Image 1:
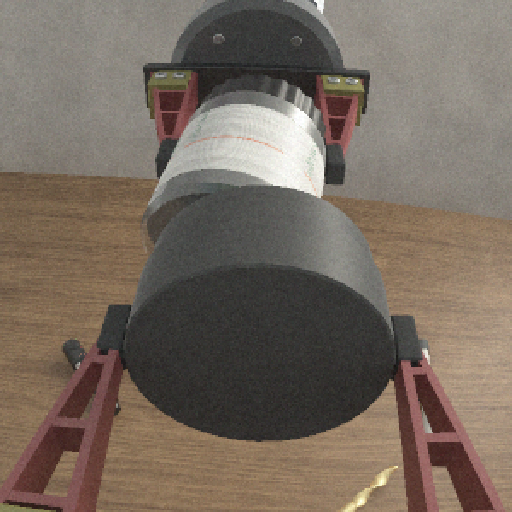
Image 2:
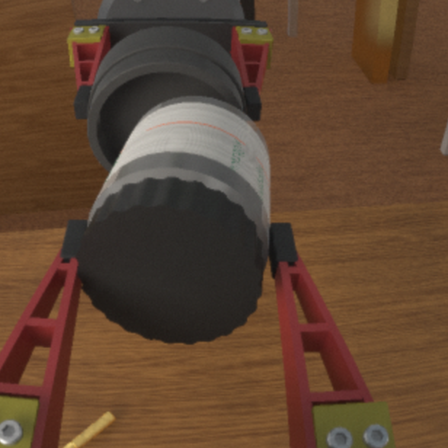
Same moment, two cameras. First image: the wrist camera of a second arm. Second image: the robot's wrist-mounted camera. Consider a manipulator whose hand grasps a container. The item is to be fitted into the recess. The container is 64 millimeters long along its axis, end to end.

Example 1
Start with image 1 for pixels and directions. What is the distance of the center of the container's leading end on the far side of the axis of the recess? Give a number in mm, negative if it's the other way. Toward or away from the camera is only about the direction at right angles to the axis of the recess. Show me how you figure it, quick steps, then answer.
Image 1: leading end at [221, 255], recess at [262, 279]
Image 2: leading end at [198, 159], recess at [166, 134]
Let g be the gap along the axis, d the offset away from image 1's camera, and s the offset to the right in image 1
s ≈ -11.6 mm
In image 1 it looks 6.5 mm out along the axis: 0.67 g - 0.75 d - 0.04 s = 6.5
In image 2 it looks 8.4 mm out along the axis: 0.56 g + 0.82 d + 0.09 s = 8.4
Solving: g = 12.4 mm, d = 3.0 mm
=> 3.0
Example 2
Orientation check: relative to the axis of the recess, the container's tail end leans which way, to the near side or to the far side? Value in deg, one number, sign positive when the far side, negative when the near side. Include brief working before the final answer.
Leading end at [221, 255]
50 mm back along its center line: [254, 152]
If it were straight, that would be at [232, 166]
The difference has a component of 17.0 px to the near side
At about 2.44 px/mm, that's 17.0 / 2.44 = 7.0 mm
Its tail end leans asin(7.0 / 50) = 8° that way, so its leading end points to the far side
=> -8
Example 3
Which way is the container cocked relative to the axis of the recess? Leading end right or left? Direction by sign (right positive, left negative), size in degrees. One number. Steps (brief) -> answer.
Leading end at [221, 255]
50 mm back along its center line: [254, 152]
If it were straight, that would be at [232, 166]
The difference has a component of 20.3 px right
At about 2.85 px/mm, that's 20.3 / 2.85 = 7.1 mm
Its tail end leans asin(7.1 / 50) = 8° that way, so its leading end points left
=> -8
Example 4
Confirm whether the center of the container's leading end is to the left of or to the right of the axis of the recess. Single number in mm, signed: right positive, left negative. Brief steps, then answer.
Leading end at [221, 255], recess at [262, 279]
Gap along the axis ≈ 12.3 mm
Pushed straight in, it lands at [218, 284]
Its miss has a component of 43.4 px left
Scale that way ≈ 3.73 px/mm
Offset = 43.4 / 3.73 = 11.6 mm
=> -11.6
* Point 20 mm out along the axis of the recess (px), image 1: [263, 233]
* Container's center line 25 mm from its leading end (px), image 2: [188, 198]
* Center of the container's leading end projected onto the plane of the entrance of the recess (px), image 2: [197, 140]
